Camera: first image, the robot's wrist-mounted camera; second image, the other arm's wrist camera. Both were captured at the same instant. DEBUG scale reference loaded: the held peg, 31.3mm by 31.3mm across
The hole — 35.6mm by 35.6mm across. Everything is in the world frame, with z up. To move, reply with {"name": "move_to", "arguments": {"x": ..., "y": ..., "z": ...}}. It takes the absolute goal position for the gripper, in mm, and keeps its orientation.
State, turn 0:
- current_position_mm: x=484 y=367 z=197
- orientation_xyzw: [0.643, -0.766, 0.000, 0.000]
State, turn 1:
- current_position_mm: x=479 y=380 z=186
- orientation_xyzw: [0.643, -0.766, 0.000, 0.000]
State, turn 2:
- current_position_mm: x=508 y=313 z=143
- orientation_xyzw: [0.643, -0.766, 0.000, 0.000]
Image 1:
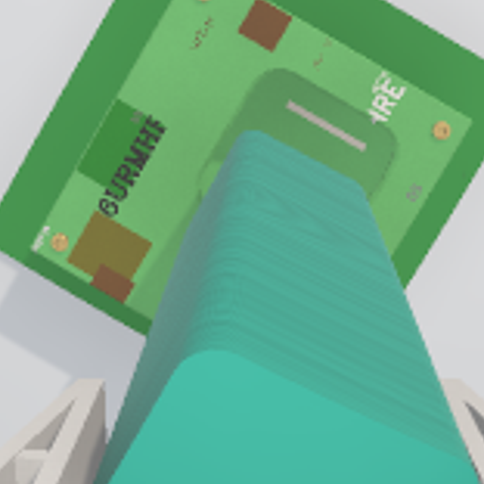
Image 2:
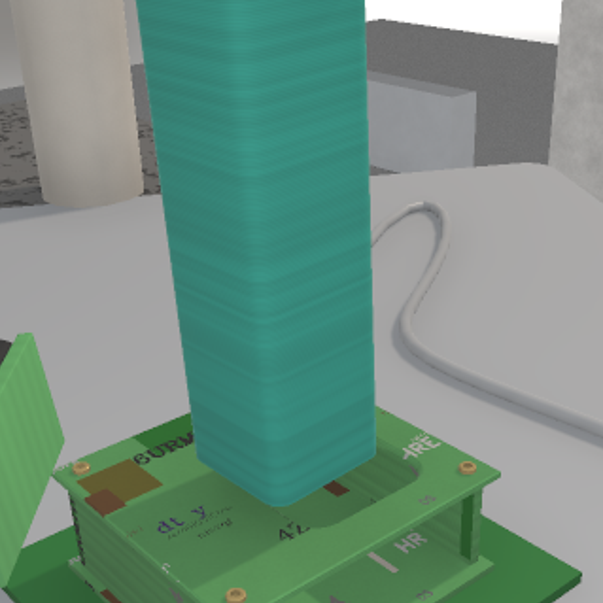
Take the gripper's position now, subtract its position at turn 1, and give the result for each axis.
x=29 y=-67 z=-43
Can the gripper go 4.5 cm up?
{"name": "move_to", "arguments": {"x": 508, "y": 313, "z": 188}}
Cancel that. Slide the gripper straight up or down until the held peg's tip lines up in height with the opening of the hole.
{"name": "move_to", "arguments": {"x": 508, "y": 313, "z": 134}}
